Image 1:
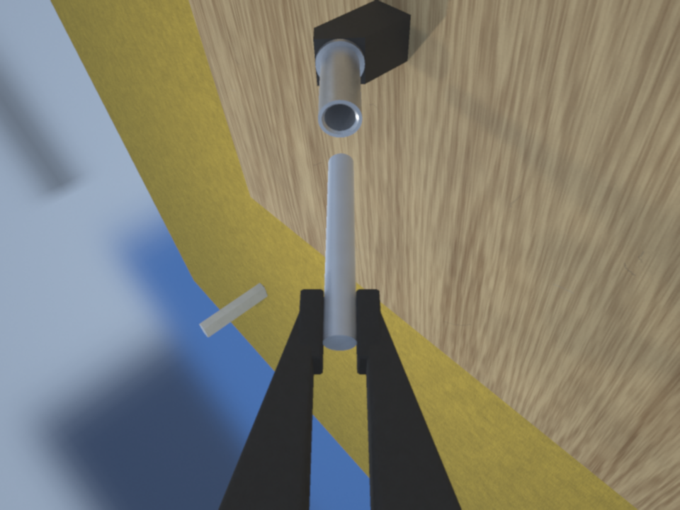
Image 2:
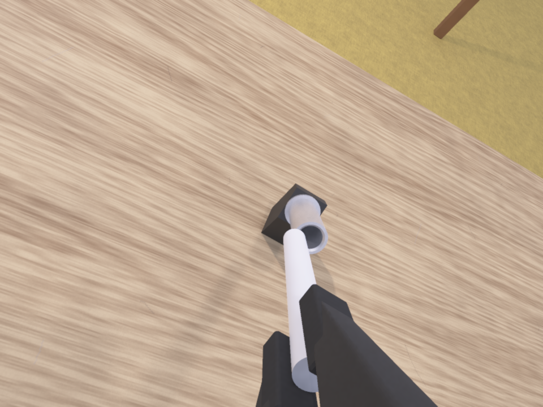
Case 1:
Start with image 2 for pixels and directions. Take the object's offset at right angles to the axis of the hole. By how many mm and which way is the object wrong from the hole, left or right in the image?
6.8 mm left
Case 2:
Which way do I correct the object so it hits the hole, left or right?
right
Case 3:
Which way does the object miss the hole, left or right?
left
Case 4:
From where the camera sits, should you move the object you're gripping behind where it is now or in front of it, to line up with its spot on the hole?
Behind
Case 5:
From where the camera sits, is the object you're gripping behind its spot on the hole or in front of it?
In front
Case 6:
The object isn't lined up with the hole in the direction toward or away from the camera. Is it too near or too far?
Too near
